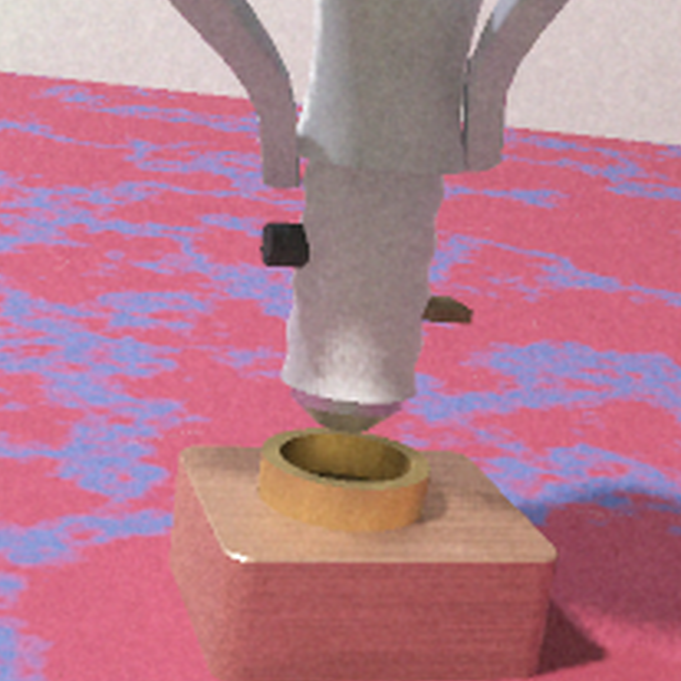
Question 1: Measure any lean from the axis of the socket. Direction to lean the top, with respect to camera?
Toward the camera.
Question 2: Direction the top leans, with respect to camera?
Away from the camera.
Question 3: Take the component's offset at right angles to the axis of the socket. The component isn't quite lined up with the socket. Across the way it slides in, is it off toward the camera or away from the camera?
away
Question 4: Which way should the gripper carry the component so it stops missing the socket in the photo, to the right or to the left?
It should carry it to the right.
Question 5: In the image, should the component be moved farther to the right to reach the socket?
Yes
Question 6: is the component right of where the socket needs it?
no
